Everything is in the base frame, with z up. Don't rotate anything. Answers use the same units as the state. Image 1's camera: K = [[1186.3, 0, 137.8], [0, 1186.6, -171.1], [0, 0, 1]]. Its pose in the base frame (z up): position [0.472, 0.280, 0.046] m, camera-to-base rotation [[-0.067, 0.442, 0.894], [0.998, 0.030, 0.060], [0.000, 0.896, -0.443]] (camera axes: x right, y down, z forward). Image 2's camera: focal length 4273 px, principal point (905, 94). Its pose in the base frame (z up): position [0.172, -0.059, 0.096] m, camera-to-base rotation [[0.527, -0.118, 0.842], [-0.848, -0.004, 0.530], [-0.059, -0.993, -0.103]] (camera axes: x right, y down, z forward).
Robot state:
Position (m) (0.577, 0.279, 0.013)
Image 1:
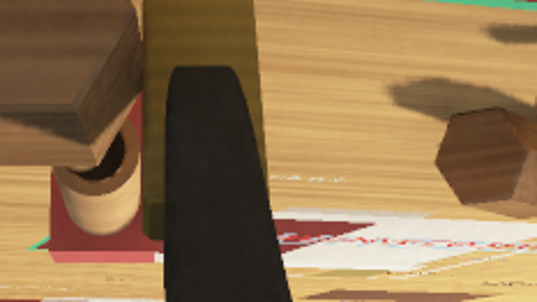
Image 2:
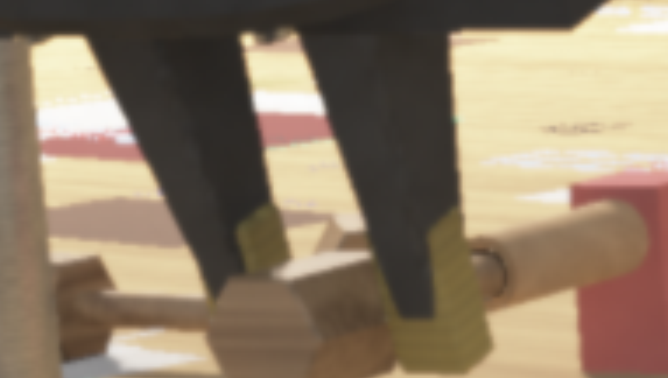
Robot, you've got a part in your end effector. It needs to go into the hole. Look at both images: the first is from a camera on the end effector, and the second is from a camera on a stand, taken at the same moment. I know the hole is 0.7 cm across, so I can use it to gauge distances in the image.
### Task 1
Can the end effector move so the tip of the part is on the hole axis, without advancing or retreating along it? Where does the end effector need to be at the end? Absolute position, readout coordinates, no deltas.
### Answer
(0.577, 0.280, 0.013)
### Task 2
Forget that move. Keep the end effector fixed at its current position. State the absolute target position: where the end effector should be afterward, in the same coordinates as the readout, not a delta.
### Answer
(0.577, 0.279, 0.013)
